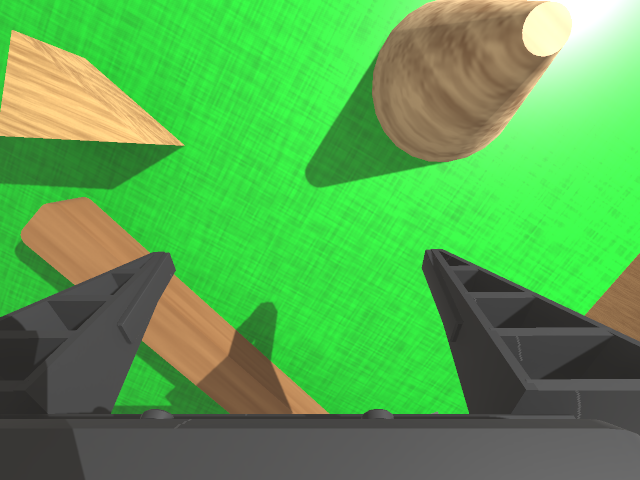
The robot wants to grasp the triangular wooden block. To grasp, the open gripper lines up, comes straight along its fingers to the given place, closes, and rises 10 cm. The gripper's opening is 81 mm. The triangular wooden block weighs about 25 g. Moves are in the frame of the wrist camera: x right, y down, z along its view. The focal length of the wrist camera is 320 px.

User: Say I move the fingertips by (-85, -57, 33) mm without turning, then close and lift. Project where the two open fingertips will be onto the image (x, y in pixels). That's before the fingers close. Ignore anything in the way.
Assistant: (10, 122) and (197, 119)

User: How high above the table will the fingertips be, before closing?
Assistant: 26 mm

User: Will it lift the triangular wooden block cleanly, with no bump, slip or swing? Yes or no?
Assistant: Yes
